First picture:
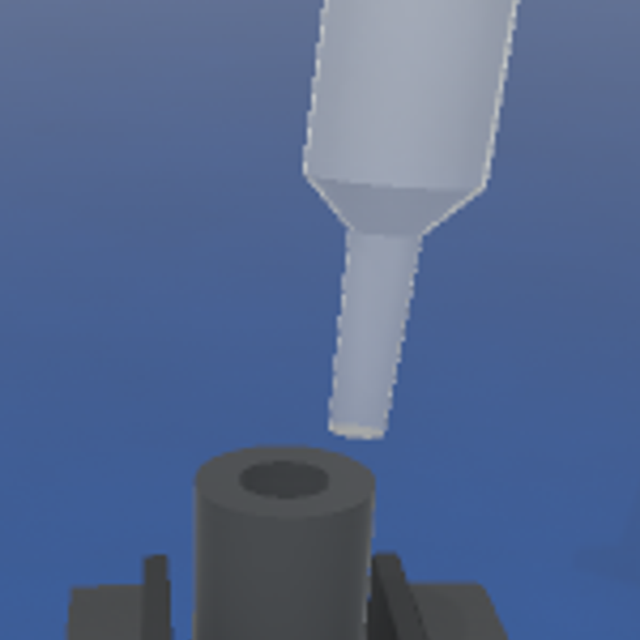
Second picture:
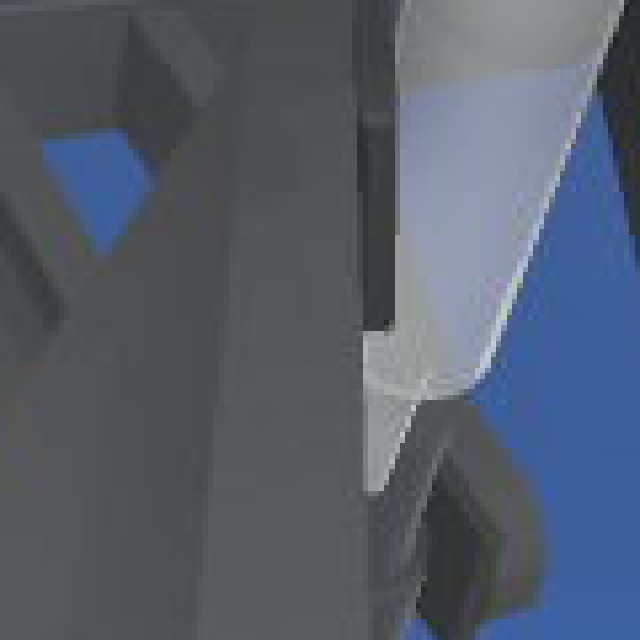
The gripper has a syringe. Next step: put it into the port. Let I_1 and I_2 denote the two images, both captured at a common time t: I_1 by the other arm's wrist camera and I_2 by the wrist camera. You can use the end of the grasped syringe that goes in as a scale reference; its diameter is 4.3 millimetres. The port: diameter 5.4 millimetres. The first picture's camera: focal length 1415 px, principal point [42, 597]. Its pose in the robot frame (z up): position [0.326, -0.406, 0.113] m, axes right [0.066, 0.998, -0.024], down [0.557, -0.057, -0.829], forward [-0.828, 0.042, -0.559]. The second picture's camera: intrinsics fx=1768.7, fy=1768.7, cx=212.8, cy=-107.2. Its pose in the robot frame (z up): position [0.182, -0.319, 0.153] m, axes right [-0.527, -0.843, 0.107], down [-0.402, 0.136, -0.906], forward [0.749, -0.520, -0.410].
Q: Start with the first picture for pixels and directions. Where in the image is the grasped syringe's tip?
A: [356, 431]
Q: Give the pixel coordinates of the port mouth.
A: [284, 479]
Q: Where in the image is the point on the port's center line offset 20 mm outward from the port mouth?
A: [298, 128]
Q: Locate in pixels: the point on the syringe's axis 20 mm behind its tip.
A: [405, 93]
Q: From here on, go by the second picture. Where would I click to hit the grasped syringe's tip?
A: [361, 471]
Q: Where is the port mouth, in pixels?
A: [379, 393]
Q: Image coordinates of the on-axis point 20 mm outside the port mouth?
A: [446, 167]
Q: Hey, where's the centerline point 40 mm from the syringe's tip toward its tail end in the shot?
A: [504, 25]
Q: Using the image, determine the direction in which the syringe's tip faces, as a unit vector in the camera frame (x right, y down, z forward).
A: [-0.13, 0.78, 0.61]
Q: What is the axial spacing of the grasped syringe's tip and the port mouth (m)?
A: 0.0004 m
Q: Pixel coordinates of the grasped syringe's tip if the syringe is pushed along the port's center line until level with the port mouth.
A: [360, 475]
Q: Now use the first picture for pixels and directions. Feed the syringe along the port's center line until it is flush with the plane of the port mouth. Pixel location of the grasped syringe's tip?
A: [355, 437]
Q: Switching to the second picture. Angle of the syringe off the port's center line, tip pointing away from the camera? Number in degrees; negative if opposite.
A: +10
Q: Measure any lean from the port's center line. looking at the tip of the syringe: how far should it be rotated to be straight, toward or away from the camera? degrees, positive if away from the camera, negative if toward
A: -10°
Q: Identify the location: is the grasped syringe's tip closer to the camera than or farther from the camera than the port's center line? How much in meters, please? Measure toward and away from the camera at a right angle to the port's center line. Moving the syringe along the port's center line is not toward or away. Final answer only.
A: Closer, 0.0080 m
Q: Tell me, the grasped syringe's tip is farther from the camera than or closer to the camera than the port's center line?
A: Closer
